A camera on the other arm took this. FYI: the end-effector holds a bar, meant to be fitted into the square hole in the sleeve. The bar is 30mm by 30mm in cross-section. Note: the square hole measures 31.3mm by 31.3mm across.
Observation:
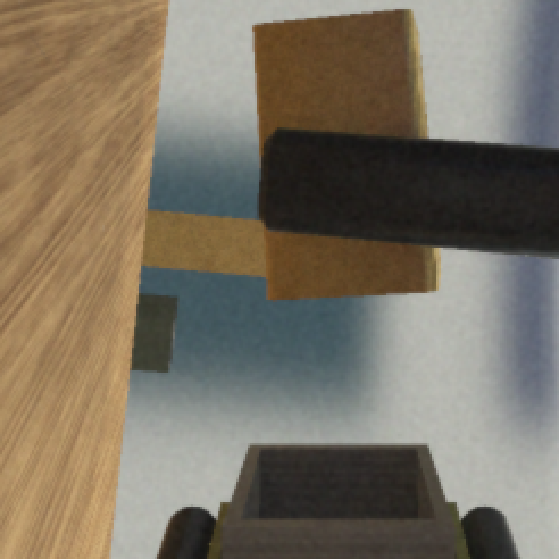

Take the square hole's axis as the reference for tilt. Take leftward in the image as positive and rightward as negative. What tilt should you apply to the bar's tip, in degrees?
4°
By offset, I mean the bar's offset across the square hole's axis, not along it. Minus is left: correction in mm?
-4.2 mm
